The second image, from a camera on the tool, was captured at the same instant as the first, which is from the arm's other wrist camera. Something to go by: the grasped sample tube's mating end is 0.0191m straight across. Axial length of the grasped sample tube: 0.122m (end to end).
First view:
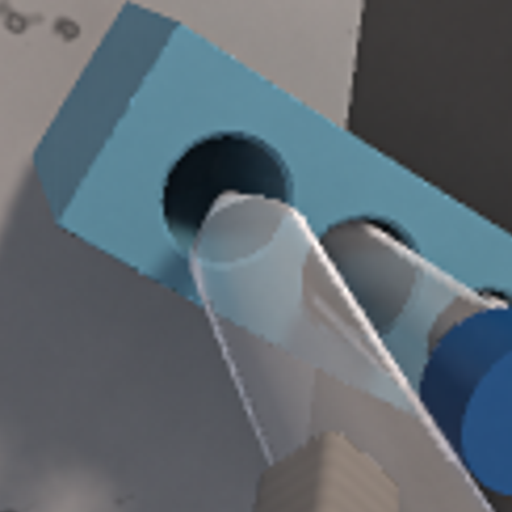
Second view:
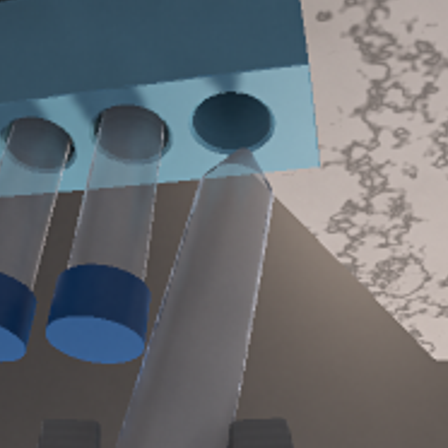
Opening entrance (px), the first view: (226, 201)
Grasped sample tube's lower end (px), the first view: (228, 206)
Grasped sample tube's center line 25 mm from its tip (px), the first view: (265, 281)
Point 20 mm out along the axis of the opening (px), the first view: (256, 229)
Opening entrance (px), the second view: (231, 124)
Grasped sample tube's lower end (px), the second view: (244, 155)
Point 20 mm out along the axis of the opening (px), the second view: (230, 176)
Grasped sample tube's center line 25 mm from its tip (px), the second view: (230, 215)
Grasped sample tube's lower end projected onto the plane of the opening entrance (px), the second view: (244, 124)
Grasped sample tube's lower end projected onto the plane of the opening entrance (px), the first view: (211, 189)

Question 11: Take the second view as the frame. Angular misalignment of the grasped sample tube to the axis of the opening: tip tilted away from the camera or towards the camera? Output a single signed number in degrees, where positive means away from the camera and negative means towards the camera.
10

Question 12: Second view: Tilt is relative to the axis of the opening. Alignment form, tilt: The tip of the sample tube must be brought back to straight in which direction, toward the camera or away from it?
The tip must be brought back 10° toward the camera.

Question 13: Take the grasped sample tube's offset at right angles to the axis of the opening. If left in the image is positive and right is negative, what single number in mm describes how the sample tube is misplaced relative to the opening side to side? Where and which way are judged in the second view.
-4 mm

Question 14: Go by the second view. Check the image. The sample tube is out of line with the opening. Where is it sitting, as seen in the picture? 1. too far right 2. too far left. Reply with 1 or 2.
1

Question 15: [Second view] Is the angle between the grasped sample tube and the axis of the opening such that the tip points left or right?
Right

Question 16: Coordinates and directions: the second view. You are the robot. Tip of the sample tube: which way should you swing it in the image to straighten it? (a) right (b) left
b

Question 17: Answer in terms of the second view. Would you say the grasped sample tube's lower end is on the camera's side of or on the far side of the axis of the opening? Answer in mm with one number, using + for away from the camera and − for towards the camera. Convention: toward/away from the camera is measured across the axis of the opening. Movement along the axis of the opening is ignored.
0

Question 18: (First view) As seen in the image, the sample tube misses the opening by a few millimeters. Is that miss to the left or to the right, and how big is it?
To the left, 3 mm

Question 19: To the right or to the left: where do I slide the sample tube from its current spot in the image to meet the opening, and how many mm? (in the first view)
To the right, 3 mm
